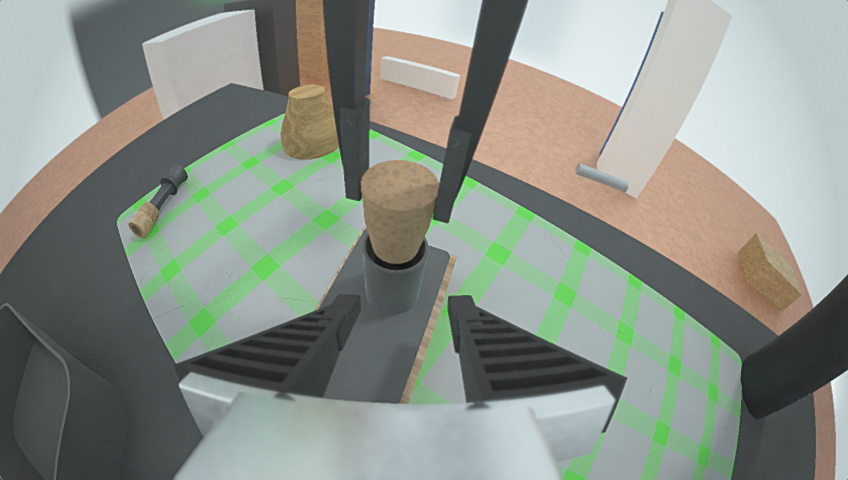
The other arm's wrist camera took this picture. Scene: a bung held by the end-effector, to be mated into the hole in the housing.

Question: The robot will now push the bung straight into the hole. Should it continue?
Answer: Yes. It's lined up and straight, so guide it straight in.
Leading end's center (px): (395,244)
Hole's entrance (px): (395,245)
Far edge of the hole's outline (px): (397,223)
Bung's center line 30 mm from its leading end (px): (399,190)
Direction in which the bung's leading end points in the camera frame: [-0.12, 0.64, 0.76]
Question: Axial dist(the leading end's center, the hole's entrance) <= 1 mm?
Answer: Yes
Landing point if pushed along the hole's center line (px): (395,245)
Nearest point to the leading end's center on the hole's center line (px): (395,244)
